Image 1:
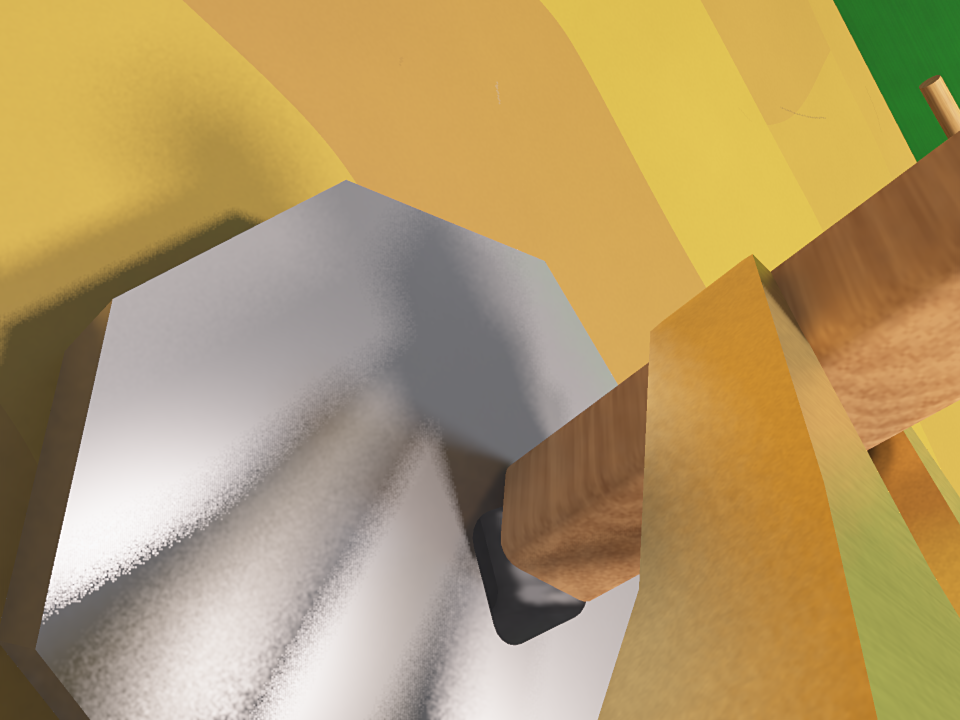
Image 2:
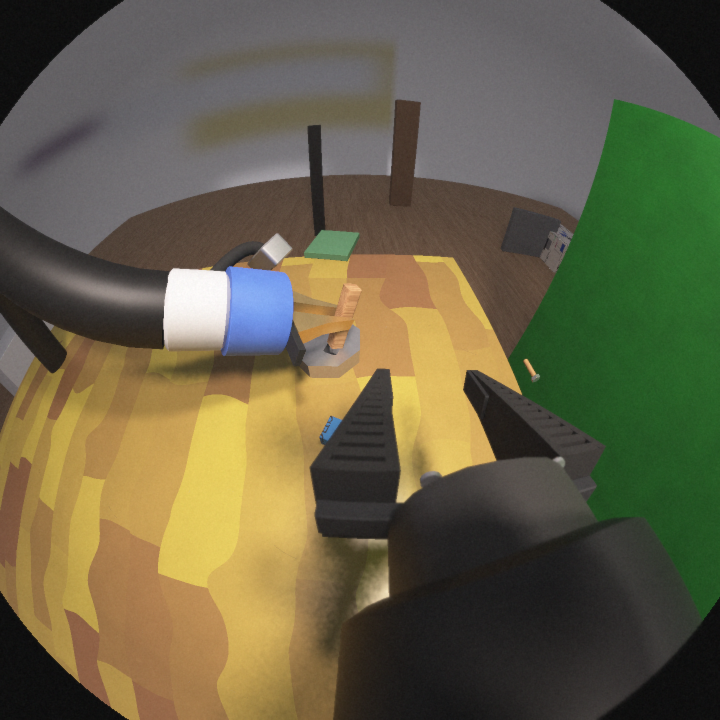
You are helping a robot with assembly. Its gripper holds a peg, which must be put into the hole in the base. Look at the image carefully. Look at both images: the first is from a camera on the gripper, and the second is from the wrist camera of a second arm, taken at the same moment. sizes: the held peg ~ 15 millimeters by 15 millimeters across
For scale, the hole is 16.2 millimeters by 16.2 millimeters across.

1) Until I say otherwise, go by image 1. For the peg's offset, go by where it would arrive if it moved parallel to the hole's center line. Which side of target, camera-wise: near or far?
Far.
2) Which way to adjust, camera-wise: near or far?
Near.
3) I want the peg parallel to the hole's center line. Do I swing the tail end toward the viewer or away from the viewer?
Toward
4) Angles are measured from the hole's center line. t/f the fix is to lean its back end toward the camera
true
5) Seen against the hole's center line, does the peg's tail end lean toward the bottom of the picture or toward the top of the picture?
Up
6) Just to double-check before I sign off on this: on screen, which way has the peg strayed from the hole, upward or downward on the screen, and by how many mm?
Upward, 4.0 mm
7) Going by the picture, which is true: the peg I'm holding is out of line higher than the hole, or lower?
higher
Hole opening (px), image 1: x=532, y=565
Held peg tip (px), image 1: x=550, y=530
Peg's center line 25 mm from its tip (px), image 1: x=707, y=430
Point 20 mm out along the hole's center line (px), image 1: x=656, y=559
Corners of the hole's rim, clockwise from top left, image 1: x=466, y=518, x=561, y=486, x=593, y=608, x=500, y=654
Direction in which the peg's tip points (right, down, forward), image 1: [-0.61, 0.54, 0.58]
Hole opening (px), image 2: x=332, y=348
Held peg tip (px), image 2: x=335, y=344
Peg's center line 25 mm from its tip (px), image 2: x=340, y=325
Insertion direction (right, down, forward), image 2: [-0.02, 0.63, 0.78]
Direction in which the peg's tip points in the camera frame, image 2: [-0.29, 0.77, 0.57]
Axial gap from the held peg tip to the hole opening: 3.2 mm
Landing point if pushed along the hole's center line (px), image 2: x=335, y=346
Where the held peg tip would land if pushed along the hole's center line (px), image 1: x=533, y=532
